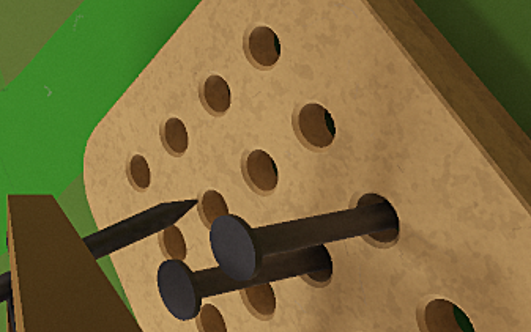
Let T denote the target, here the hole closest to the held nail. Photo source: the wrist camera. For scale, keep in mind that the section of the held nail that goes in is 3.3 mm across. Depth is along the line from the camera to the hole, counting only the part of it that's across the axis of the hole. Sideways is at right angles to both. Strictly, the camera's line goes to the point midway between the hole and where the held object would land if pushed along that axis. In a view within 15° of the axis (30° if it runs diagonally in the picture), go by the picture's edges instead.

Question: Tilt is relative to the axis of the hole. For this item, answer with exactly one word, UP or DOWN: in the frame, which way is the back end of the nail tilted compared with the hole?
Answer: DOWN
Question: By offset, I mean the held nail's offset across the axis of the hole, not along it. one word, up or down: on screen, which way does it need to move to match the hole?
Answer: up
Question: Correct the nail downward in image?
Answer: No
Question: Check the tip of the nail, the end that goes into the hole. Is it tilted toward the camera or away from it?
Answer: Toward the camera
